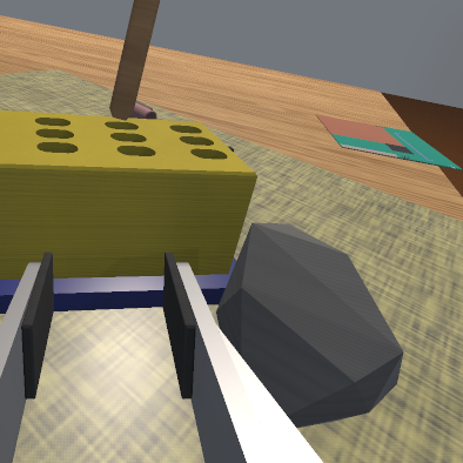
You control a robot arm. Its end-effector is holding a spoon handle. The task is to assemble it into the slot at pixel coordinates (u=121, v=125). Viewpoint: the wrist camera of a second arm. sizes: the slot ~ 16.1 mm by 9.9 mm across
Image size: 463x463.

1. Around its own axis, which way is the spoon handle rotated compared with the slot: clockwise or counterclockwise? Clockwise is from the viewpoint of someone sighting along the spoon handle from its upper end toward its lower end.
clockwise
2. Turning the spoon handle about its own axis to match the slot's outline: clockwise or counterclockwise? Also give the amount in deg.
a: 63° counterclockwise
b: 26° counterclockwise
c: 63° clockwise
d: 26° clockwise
b
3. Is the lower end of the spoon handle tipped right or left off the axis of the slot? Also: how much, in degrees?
5° left
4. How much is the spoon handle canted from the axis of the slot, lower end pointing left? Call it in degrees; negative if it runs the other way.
+5
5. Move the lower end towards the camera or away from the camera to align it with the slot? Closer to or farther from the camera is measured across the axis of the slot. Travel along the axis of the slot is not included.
towards
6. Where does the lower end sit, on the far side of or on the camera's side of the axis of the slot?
far side
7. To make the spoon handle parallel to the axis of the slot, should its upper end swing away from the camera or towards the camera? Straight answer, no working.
towards
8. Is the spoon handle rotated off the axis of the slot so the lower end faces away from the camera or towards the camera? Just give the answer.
towards
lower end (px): (119, 118)
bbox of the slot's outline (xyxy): [104, 121, 138, 129]
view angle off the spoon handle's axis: 82°
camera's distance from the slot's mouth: 19.7 cm
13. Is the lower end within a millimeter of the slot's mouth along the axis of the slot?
yes
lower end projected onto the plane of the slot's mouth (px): (119, 119)
